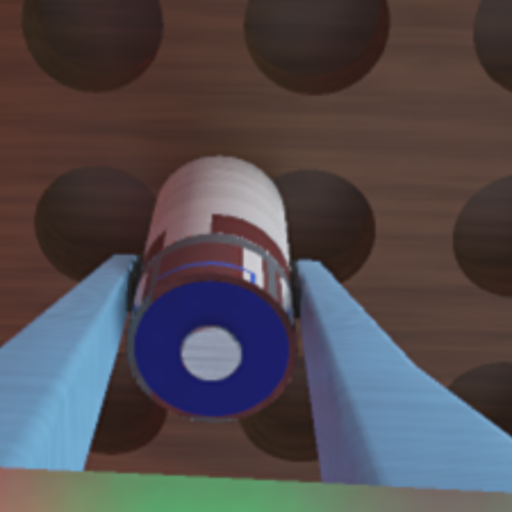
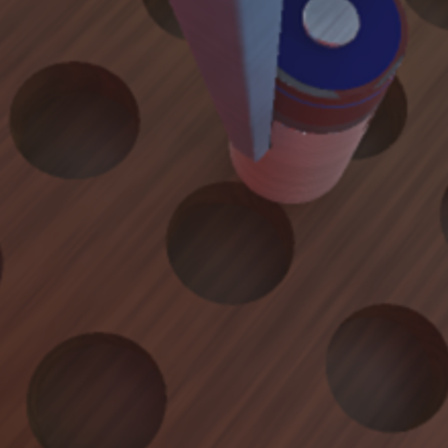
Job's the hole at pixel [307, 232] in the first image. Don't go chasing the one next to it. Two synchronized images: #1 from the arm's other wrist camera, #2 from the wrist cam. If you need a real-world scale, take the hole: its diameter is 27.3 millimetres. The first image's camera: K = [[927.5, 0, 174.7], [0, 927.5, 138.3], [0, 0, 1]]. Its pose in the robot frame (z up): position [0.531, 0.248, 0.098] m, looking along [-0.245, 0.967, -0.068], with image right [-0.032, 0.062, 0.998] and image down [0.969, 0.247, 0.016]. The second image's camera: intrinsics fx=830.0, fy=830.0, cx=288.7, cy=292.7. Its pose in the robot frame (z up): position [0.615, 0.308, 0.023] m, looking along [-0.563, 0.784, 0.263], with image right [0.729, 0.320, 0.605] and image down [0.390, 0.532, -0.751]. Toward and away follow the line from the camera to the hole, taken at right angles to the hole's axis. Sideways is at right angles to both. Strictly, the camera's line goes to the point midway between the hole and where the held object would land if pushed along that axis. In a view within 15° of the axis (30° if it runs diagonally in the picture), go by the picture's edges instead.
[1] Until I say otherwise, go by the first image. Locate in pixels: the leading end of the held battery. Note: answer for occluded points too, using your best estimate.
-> (219,216)

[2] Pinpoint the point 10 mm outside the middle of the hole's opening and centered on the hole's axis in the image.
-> (311,254)

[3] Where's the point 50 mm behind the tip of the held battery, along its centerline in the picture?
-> (211,350)

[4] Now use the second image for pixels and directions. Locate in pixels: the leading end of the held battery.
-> (288,147)

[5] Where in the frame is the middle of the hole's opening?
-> (348,103)

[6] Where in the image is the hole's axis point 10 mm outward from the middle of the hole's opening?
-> (358,82)

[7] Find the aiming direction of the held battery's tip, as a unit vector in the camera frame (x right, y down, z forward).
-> [-0.13, 0.23, 0.96]

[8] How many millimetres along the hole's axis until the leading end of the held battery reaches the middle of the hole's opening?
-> 1.1 mm

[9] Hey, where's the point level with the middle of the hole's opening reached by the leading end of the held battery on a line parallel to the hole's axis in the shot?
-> (288,149)

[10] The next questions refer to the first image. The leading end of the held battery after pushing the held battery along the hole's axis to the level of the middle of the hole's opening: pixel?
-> (219,214)

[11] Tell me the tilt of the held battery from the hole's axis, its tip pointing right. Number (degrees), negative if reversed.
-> 0

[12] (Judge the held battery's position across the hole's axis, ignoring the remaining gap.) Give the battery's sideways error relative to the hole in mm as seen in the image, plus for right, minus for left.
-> -17.6 mm

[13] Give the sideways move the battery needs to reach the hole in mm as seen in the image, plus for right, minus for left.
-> +17.6 mm

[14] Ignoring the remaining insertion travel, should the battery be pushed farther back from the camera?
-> Yes.
